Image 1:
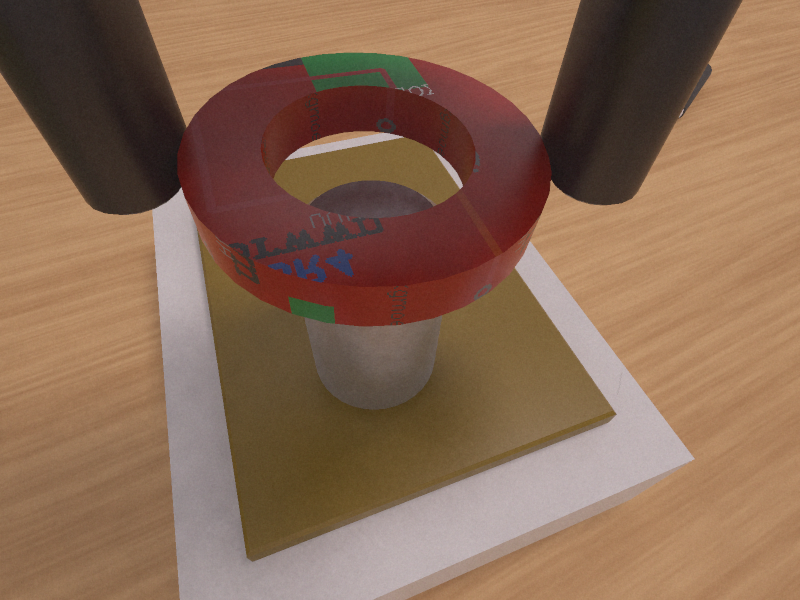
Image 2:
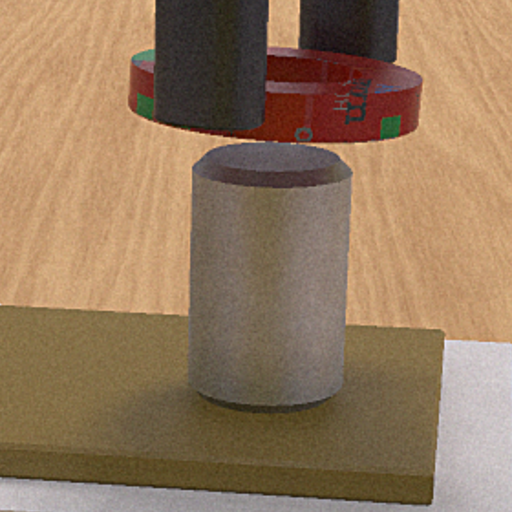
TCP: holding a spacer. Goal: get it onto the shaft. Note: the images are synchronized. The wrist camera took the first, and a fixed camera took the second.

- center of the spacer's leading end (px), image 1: (369, 188)
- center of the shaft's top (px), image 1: (371, 225)
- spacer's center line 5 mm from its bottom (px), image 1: (369, 157)
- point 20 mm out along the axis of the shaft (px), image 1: (366, 87)
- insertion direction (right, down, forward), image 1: [-0.03, 0.61, 0.79]
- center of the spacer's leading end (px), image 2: (272, 115)
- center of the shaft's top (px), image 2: (272, 156)
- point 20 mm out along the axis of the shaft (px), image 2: (277, 22)
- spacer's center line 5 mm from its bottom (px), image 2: (275, 81)
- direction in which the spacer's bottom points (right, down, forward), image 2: [-0.06, 0.95, 0.32]
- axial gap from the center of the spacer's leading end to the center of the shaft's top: 6 mm
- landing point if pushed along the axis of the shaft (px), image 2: (271, 156)
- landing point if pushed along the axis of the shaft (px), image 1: (370, 223)

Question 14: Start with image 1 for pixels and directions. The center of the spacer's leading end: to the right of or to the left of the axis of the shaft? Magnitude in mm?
0 mm

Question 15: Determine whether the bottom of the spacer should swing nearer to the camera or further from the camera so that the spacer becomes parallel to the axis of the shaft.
nearer

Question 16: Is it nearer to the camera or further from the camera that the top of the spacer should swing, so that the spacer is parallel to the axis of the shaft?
further

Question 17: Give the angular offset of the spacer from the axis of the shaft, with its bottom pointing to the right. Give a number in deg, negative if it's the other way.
-2

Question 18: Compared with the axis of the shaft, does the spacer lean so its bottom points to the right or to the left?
left

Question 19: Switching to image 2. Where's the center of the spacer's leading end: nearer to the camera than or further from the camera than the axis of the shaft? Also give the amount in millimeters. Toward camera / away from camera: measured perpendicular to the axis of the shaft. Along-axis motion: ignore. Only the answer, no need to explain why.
0 mm
